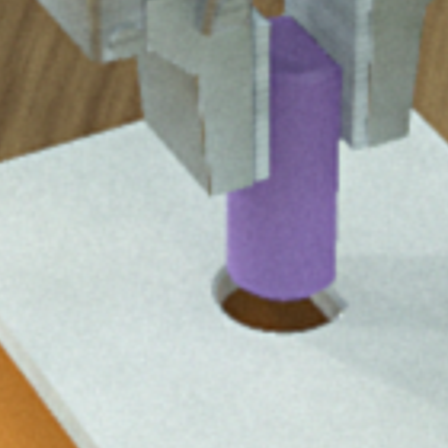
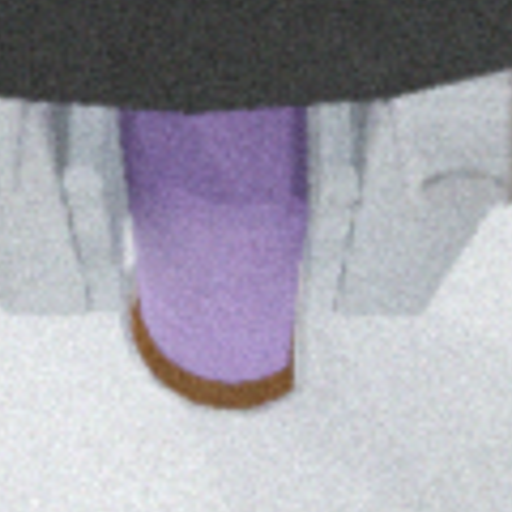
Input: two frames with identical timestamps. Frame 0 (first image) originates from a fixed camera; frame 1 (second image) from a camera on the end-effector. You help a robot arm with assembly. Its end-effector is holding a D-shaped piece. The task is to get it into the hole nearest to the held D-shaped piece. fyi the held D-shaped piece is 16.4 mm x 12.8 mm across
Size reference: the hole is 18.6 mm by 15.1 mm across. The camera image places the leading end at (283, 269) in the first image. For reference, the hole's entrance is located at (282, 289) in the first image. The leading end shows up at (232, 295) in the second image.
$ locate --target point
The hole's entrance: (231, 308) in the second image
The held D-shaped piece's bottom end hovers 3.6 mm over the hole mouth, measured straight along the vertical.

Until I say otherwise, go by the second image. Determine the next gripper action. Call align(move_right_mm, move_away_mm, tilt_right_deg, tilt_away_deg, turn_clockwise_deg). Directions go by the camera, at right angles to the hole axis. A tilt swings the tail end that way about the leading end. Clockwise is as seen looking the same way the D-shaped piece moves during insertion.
align(-0.1, 0.1, 0, 0, 0)
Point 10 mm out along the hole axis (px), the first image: (283, 233)
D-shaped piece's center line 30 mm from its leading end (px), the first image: (287, 94)
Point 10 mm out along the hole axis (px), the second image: (231, 270)
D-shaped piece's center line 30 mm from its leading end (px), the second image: (237, 159)
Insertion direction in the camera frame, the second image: [-0.02, 0.36, 0.93]
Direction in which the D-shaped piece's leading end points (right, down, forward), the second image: [-0.03, 0.36, 0.93]
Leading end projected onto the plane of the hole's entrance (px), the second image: (232, 308)
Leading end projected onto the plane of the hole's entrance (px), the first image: (283, 289)
